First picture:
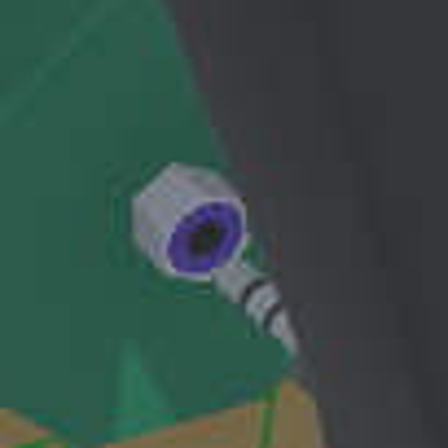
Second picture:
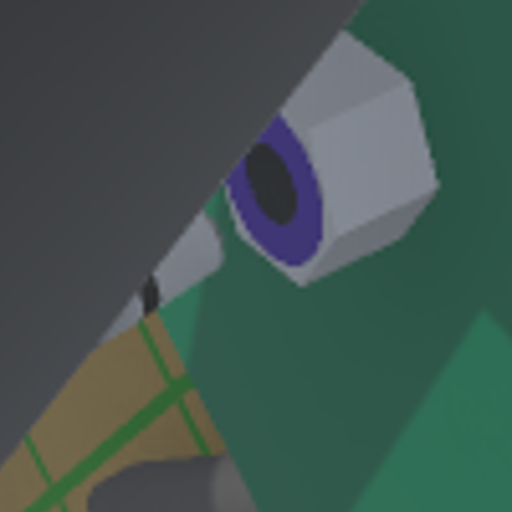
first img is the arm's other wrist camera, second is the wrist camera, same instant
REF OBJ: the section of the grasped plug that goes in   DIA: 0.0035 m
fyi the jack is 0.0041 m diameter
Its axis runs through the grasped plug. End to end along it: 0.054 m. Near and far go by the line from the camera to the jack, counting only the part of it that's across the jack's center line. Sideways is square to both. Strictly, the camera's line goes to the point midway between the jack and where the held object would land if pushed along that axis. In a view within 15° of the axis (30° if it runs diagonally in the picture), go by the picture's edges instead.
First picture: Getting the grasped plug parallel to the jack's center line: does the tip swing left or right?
right
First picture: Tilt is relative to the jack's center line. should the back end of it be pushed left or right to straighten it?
left
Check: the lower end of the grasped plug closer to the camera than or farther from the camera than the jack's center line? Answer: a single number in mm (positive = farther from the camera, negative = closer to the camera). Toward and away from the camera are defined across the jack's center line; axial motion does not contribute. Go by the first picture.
1
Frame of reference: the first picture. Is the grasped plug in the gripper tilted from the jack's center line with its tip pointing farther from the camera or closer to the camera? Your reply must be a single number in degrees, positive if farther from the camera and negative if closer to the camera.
-6.1
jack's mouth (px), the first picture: (206, 238)
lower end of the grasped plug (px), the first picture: (226, 269)
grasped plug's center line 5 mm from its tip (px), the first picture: (260, 298)
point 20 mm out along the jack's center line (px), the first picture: (323, 359)
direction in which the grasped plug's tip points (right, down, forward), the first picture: [-0.71, -0.58, 0.41]
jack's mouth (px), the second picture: (271, 183)
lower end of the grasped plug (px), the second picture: (206, 231)
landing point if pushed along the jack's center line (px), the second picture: (264, 204)
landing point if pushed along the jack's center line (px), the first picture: (208, 251)
